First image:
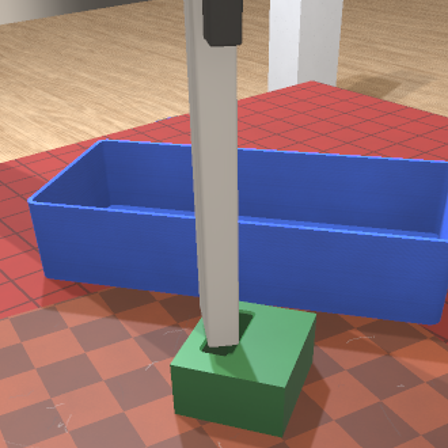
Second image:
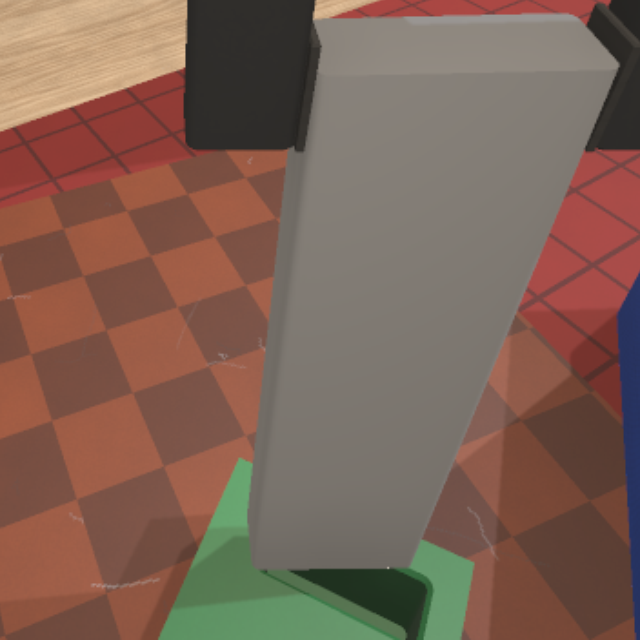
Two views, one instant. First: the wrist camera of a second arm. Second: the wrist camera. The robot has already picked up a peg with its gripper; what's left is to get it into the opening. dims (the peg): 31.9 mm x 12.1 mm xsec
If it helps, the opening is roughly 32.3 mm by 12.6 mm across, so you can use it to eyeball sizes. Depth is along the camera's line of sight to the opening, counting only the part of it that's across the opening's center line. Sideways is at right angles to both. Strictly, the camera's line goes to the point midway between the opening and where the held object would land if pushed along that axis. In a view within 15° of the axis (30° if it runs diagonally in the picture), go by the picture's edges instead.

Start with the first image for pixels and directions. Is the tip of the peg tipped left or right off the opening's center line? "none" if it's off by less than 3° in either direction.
none
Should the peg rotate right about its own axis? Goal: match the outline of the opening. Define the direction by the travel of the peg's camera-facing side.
No
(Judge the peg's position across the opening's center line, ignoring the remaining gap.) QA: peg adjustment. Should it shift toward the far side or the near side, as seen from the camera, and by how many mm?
Far side, 3.8 mm
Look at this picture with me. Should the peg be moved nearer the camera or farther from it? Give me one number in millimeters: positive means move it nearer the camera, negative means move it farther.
-3.8 mm
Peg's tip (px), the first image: (218, 323)
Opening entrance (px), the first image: (228, 330)
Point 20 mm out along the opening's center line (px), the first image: (227, 289)
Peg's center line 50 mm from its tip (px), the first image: (214, 205)
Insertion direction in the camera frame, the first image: [0.03, 0.77, 0.64]
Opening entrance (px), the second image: (343, 574)
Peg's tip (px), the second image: (327, 537)
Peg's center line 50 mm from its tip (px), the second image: (363, 395)
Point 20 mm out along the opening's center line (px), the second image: (357, 528)
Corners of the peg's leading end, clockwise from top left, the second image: (246, 509), (397, 507), (413, 568), (252, 569)
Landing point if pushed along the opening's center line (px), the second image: (323, 552)
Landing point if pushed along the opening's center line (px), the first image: (219, 336)
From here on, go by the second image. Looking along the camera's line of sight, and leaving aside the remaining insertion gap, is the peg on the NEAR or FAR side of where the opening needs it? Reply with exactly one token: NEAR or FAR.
FAR
